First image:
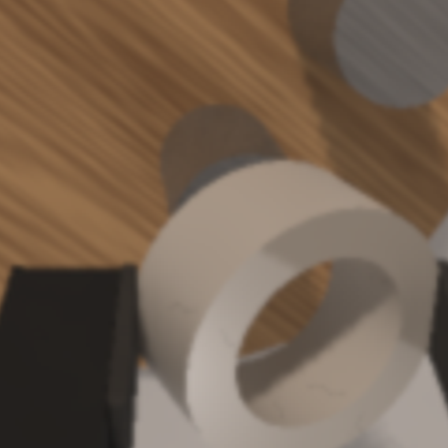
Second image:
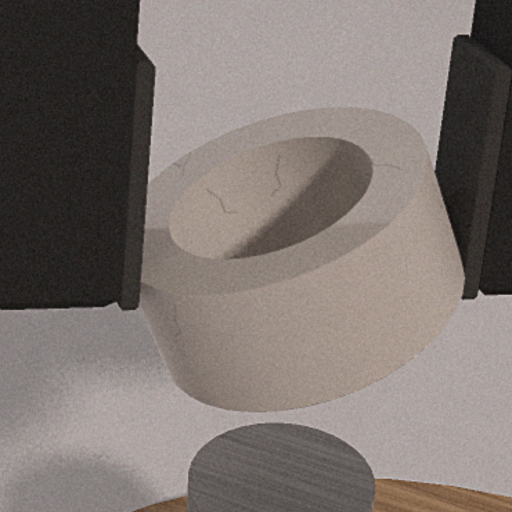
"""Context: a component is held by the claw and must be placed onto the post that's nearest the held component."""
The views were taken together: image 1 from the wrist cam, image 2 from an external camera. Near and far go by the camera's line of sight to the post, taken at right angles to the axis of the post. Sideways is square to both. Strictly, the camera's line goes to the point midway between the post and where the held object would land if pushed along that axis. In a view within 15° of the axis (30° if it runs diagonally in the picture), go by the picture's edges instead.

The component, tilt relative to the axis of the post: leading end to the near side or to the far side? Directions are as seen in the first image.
Near side

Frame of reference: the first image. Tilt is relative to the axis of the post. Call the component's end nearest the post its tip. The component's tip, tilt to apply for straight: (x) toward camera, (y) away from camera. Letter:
y

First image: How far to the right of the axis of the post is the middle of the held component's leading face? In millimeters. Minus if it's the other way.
-2.0

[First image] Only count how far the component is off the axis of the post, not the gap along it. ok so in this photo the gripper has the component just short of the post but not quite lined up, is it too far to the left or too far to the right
too far to the left

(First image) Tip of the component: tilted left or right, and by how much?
Left by 16°
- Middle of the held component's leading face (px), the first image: [257, 286]
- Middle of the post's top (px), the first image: [246, 225]
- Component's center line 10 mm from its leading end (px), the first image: [296, 322]
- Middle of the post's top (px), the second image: [282, 480]
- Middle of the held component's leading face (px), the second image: [313, 313]
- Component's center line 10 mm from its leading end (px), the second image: [286, 240]
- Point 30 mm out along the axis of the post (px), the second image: [300, 270]
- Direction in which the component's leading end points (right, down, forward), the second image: [0.28, 0.76, 0.59]
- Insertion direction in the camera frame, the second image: [-0.09, 0.79, 0.61]
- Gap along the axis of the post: 23.8 mm
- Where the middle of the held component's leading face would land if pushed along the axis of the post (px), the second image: [298, 477]
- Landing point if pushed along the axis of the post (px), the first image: [233, 227]

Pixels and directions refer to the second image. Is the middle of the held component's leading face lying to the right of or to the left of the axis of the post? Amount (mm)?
Right, 1.8 mm

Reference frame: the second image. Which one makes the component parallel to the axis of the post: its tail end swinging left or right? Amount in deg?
Right, 21°

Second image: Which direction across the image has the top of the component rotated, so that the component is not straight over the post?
Left
